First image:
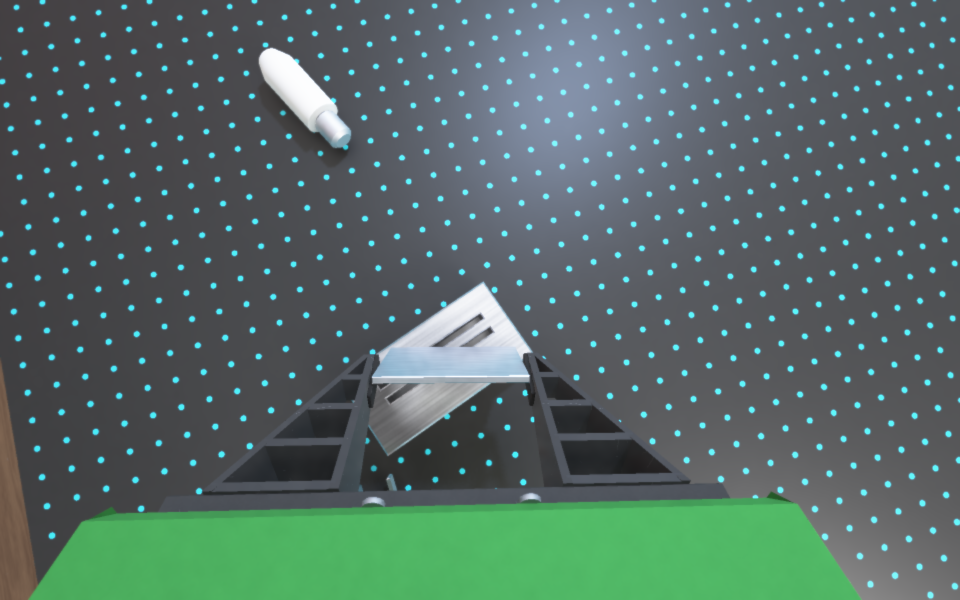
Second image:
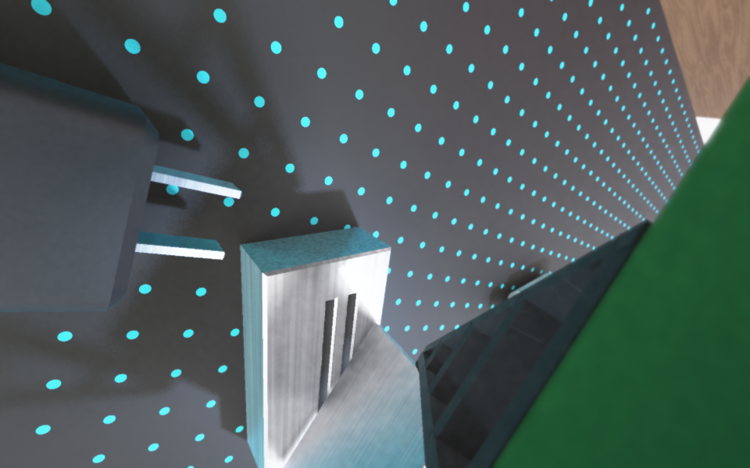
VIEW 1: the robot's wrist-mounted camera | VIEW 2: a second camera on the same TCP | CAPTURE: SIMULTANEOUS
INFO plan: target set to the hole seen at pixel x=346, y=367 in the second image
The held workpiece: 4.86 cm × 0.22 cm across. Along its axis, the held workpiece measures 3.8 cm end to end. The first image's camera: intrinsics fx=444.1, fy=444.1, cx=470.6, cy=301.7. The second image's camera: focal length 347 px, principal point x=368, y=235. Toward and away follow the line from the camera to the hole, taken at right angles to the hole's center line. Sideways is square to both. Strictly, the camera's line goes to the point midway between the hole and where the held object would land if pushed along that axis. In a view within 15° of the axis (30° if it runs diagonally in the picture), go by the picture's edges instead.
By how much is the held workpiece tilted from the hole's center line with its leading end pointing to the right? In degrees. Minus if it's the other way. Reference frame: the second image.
6

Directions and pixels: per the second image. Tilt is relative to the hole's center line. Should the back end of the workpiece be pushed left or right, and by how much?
Right, 6°

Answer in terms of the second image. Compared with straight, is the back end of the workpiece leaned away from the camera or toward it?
Toward the camera

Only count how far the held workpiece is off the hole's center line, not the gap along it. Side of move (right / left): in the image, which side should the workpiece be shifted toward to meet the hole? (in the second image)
Right

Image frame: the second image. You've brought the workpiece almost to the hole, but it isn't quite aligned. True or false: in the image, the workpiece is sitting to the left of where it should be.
True

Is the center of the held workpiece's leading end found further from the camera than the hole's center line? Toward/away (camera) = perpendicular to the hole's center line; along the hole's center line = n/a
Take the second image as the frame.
yes

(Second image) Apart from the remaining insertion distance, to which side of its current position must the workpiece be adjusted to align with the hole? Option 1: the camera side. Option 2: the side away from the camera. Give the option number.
1

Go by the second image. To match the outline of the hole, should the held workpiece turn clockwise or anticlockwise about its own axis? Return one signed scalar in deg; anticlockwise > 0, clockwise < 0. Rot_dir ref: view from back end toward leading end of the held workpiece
34

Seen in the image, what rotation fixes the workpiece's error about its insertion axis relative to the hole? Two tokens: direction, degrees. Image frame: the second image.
anticlockwise 34
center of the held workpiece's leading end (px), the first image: x=453, y=349
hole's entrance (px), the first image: x=431, y=350
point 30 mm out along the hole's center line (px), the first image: x=426, y=349
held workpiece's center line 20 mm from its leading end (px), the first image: x=452, y=363
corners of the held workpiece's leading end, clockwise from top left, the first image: x=391, y=347, x=515, y=346, x=515, y=351, x=391, y=352
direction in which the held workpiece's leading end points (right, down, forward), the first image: [-0.02, -0.14, 0.99]
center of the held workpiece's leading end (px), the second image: x=331, y=395
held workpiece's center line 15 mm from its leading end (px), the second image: x=350, y=433
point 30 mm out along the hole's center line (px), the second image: x=416, y=453
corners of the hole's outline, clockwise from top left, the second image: x=349, y=296, x=357, y=293, x=343, y=425, x=336, y=429
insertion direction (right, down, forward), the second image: [-0.57, -0.37, 0.73]
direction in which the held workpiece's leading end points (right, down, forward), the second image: [-0.40, -0.23, 0.89]
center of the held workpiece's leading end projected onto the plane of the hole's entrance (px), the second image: x=330, y=393
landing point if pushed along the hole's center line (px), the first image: x=453, y=349

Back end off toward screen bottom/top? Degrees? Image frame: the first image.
Toward screen bottom, 15°

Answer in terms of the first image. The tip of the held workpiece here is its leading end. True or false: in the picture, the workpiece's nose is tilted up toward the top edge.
True
